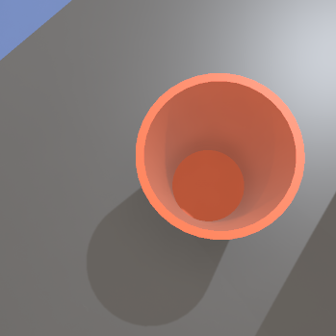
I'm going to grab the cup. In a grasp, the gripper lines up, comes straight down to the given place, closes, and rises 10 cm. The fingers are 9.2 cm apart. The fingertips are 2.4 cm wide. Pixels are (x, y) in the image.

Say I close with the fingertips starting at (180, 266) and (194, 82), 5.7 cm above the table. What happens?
It's held firmly, and lifts cleanly.
